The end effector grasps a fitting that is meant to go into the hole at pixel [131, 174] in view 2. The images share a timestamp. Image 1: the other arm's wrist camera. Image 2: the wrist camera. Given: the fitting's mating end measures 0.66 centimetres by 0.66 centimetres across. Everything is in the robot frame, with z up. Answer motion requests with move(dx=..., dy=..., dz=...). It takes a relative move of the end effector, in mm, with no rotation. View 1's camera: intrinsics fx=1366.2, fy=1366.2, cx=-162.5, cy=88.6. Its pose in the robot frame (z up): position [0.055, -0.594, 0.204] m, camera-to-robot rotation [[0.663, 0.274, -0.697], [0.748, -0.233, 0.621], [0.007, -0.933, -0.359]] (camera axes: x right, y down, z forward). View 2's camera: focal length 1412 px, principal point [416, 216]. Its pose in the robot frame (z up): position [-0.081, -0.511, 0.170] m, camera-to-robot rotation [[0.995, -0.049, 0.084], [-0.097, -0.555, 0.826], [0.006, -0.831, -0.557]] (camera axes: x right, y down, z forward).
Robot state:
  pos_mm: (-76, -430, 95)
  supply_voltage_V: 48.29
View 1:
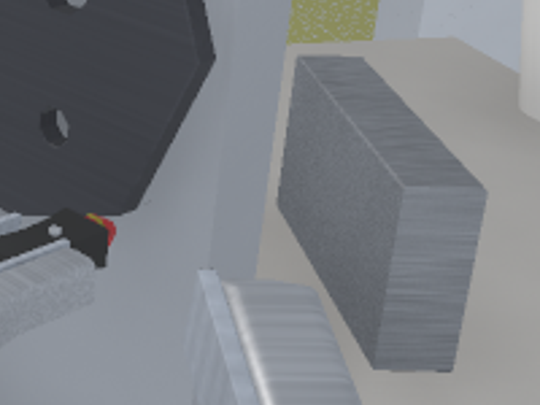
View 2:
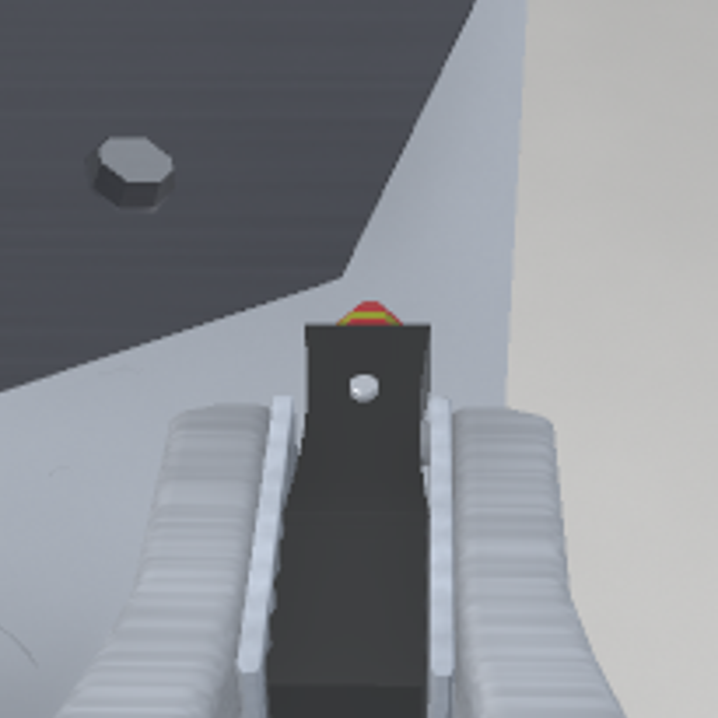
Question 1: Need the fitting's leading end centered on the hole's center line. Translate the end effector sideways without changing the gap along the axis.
move(dx=-21, dy=2, dz=11)
